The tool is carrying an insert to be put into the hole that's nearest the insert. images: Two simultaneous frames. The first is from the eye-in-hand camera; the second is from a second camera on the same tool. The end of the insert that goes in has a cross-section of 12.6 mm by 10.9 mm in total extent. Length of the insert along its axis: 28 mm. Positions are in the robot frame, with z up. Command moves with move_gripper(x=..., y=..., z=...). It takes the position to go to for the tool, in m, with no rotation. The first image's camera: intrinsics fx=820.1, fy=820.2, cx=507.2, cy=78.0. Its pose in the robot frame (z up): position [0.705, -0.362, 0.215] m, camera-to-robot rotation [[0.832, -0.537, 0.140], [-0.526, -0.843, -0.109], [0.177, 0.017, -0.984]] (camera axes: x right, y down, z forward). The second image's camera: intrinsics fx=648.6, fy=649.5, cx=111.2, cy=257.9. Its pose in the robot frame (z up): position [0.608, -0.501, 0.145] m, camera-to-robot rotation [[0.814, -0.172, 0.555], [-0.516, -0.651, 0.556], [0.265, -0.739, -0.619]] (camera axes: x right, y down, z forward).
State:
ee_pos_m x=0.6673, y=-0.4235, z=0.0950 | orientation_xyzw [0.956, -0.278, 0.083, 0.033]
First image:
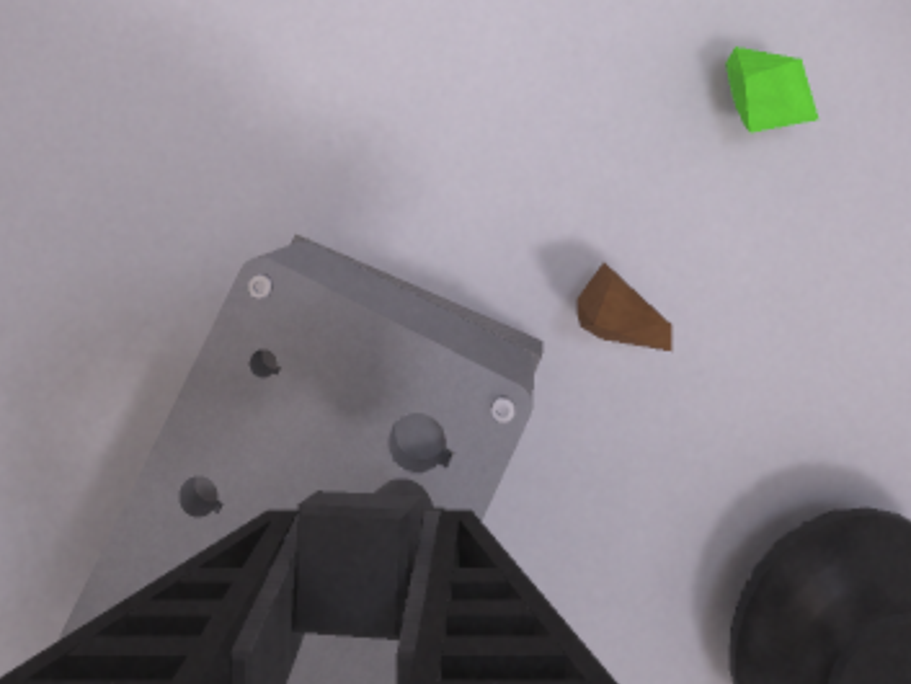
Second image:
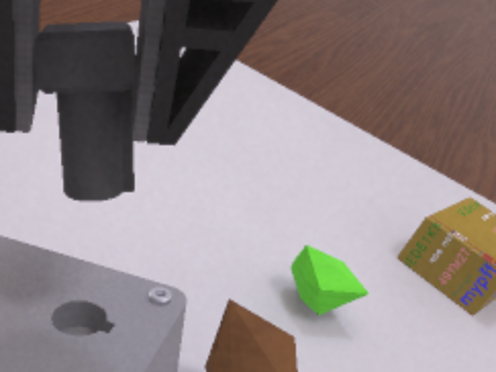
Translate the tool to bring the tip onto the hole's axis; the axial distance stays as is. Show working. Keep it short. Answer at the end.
Now at x=0.6673, y=-0.4235, z=0.0950
Move by x=-0.0013, y=0.0021, z=-0.0006
x: 0.6673 - 0.0013 = 0.6660
y: -0.4235 + 0.0021 = -0.4214
z: 0.0950 - 0.0006 = 0.0944
Answer: move_gripper(x=0.6660, y=-0.4214, z=0.0944)

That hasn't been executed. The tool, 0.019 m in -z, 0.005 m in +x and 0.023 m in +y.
move_gripper(x=0.6723, y=-0.4005, z=0.0760)
